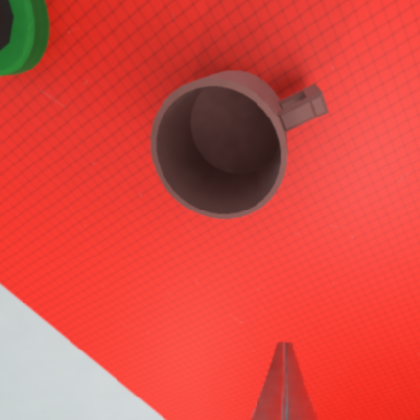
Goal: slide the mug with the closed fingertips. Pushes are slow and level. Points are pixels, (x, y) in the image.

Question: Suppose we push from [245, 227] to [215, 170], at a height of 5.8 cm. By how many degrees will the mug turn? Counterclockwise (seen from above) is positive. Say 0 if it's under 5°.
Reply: -16
